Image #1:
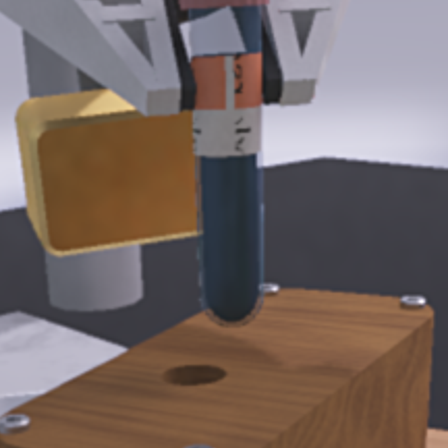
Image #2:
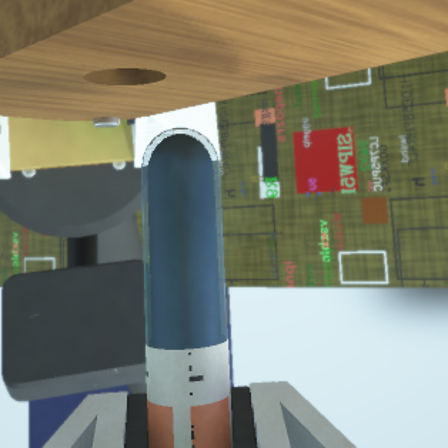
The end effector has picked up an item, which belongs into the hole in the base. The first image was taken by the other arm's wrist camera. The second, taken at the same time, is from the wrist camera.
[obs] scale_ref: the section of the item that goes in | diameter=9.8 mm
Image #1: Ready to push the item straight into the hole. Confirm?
Not yet. Shift the item 6 mm left and 2 mm towards the camera. Then slide it straight in.
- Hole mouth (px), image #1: [193, 374]
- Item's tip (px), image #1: [232, 326]
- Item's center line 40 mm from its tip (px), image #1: [225, 44]
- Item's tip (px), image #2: [179, 128]
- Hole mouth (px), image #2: [125, 77]
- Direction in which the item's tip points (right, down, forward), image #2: [-0.05, -0.99, 0.16]
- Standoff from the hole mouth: 7 mm
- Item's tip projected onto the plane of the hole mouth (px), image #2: [177, 74]
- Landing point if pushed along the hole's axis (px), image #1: [233, 369]
